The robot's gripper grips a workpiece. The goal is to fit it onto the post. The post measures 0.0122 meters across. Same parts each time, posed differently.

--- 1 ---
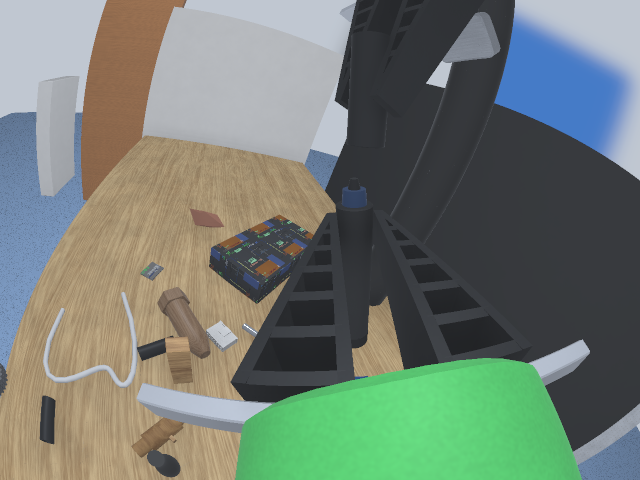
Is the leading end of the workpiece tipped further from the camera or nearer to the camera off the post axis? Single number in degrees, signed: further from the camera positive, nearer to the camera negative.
+1.3

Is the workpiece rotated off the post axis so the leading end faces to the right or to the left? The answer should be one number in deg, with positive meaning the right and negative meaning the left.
-5.1

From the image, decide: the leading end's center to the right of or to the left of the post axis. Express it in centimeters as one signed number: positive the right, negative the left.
+0.5

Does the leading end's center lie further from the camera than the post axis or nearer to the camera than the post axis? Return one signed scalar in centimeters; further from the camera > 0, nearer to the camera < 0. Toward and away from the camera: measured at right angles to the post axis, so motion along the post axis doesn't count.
-0.6
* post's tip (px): [354, 178]

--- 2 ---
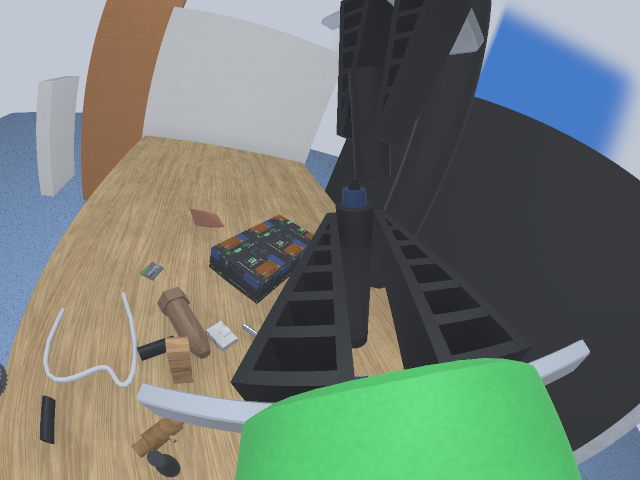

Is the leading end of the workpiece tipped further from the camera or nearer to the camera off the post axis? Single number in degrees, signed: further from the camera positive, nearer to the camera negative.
-3.5

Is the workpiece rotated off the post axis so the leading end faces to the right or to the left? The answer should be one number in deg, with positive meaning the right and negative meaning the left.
+1.7

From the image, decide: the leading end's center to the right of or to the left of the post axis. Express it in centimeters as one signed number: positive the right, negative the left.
+0.9

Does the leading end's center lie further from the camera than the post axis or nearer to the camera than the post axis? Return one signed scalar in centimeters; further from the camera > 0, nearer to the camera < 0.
-0.2
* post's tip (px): [354, 178]

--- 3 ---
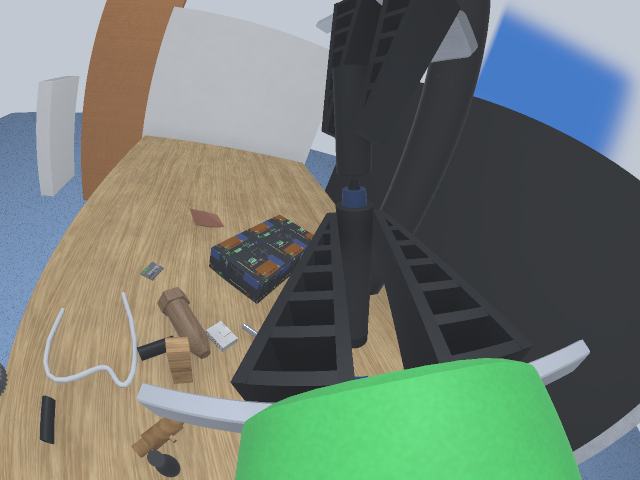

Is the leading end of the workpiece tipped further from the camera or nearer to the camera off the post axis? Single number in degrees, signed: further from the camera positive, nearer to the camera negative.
+0.2

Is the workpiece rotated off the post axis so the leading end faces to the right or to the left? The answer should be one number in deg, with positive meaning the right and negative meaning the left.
-0.2

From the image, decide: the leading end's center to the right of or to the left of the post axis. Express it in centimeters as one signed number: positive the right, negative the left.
0.0

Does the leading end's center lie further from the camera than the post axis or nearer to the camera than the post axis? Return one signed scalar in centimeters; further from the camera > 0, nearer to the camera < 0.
0.0
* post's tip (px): [354, 178]

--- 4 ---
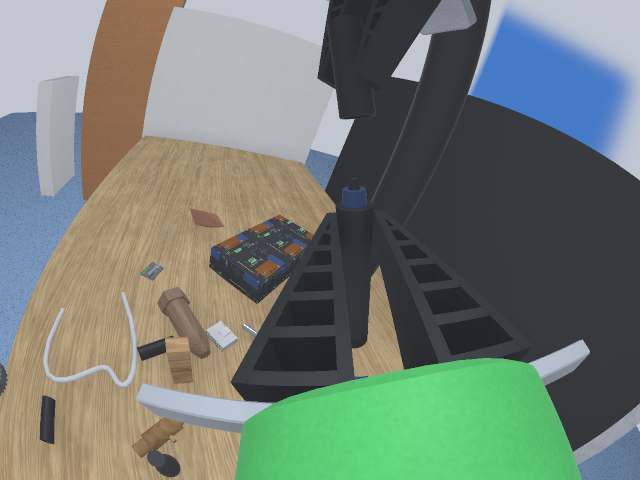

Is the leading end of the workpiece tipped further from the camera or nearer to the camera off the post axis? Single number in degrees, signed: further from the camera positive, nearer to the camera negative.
-5.0

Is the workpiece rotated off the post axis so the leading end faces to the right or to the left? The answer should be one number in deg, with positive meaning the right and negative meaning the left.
+4.6

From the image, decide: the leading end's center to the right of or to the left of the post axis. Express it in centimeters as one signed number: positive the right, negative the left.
+0.2

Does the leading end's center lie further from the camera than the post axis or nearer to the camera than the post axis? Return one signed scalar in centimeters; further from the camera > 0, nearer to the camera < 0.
+0.1
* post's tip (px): [354, 178]

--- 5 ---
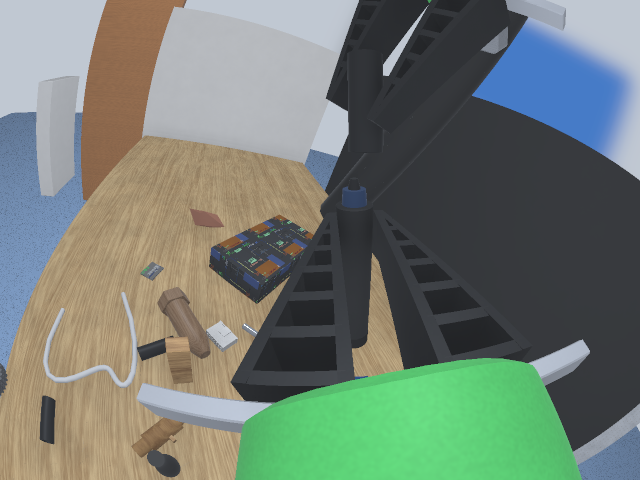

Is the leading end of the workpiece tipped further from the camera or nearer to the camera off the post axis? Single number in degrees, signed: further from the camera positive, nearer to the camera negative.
-3.2

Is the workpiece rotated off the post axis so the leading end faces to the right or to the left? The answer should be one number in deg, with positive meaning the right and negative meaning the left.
-1.5

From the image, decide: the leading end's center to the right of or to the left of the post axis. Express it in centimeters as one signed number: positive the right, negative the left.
+0.6

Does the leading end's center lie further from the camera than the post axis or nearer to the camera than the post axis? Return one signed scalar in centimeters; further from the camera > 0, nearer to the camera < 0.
+0.6
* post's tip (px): [354, 178]

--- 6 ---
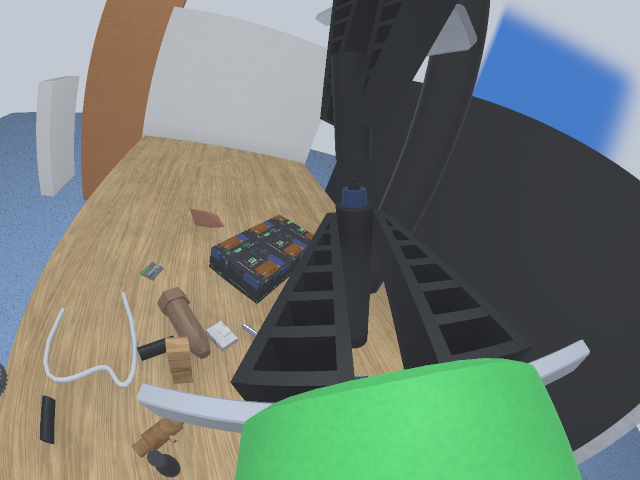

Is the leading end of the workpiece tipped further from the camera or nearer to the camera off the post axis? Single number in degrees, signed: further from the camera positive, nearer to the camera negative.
0.0

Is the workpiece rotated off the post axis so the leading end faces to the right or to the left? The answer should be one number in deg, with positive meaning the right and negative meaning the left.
0.0

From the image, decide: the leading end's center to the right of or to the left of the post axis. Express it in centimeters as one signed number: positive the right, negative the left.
0.0

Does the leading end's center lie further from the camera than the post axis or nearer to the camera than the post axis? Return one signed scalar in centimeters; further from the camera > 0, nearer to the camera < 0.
0.0
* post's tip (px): [354, 178]

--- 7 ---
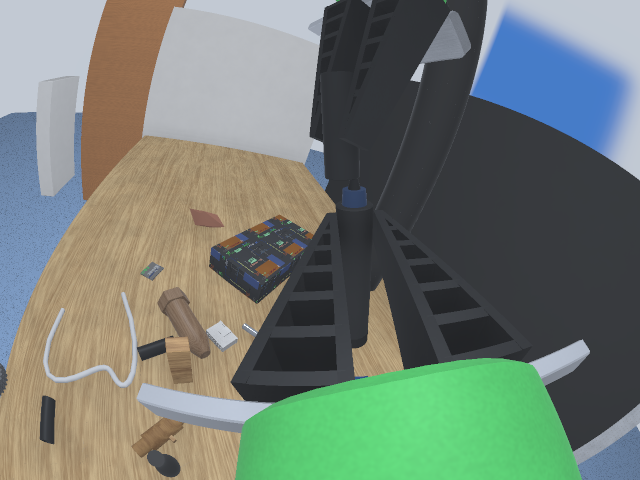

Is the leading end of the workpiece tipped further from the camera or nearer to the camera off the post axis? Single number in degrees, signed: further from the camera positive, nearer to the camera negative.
-1.9

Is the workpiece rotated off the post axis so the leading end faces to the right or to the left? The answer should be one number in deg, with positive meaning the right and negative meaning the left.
0.0

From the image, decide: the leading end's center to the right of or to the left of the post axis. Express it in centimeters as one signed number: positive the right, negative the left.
-0.5

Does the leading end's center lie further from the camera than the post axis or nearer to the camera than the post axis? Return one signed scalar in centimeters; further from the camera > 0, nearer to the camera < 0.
+0.1
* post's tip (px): [354, 178]

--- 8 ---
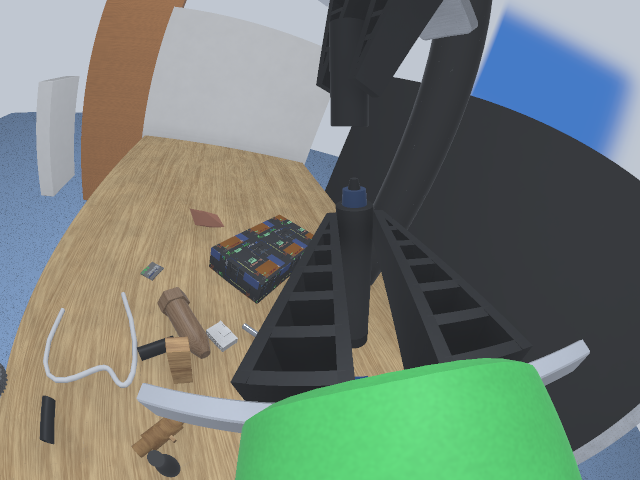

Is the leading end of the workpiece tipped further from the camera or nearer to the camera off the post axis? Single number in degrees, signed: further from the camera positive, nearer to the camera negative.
+0.5

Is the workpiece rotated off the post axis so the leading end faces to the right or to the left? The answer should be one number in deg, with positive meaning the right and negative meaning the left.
-1.6

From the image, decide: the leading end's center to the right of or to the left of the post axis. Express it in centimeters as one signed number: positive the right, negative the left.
-0.1

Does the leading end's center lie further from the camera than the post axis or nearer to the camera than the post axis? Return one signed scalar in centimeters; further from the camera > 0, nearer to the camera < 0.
-0.1
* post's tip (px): [354, 178]
